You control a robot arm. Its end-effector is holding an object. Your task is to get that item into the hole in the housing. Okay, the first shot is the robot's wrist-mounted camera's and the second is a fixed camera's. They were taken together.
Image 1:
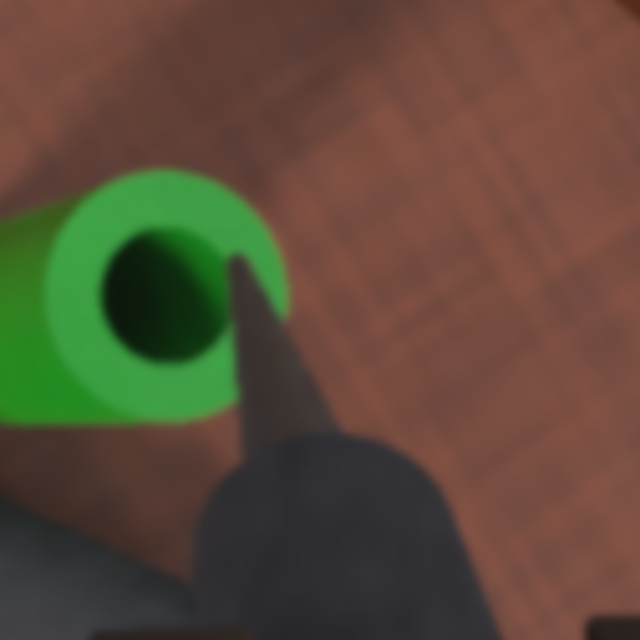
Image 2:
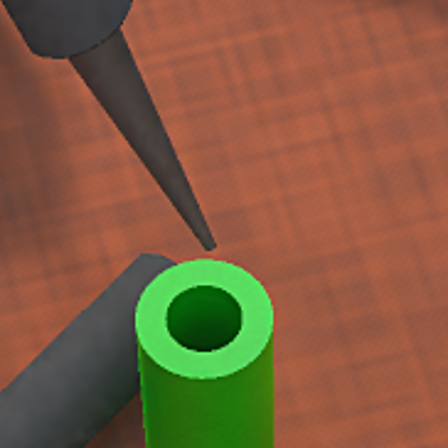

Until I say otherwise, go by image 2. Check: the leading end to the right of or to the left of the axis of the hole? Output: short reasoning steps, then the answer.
Leading end at [210, 247], hole at [204, 318]
Gap along the axis ≈ 16.4 mm
Pushed straight in, it lands at [214, 318]
Its miss has a component of 9.9 px to the right
Scale that way ≈ 8.29 px/mm
Offset = 9.9 / 8.29 = 1.2 mm
So: right

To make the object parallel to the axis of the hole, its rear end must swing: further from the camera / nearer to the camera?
nearer

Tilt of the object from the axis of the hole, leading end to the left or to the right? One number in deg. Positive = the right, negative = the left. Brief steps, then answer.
Leading end at [210, 247]
30 mm back along its center line: [101, 56]
If it were straight, that would be at [204, 100]
The difference has a component of 101.8 px to the left
At about 9.15 px/mm, that's 101.8 / 9.15 = 11.1 mm
Its rear end leans asin(11.1 / 30) = 22° that way, so its leading end points to the right
So: 22
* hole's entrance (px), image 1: [167, 295]
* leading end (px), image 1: [237, 262]
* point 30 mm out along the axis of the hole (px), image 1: [318, 267]
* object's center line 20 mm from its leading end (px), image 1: [281, 408]
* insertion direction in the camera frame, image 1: [-0.20, 0.15, 0.97]
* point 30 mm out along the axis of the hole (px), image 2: [197, 183]
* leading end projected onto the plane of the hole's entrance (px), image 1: [162, 278]
